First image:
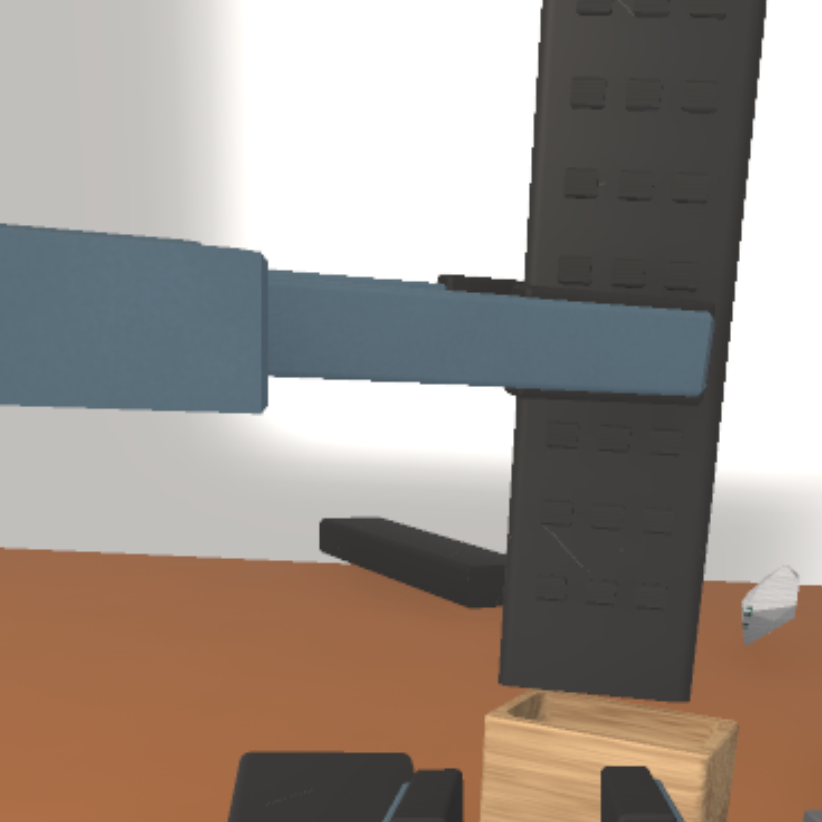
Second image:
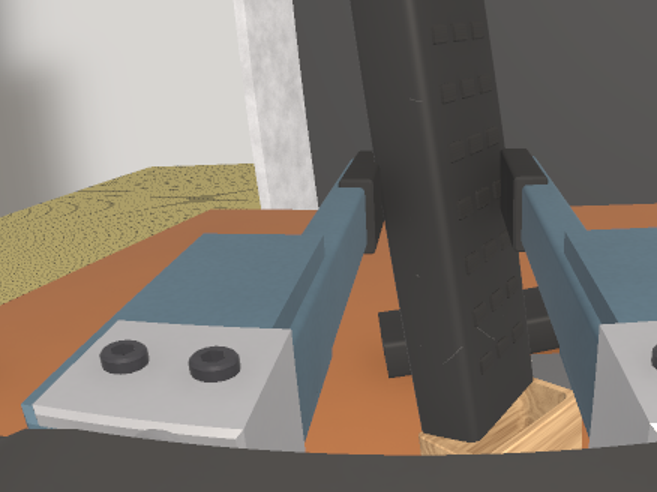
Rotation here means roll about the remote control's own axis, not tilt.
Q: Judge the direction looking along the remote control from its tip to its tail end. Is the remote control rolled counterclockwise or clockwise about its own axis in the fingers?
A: Counterclockwise
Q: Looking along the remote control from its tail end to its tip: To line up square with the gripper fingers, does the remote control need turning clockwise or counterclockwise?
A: Counterclockwise
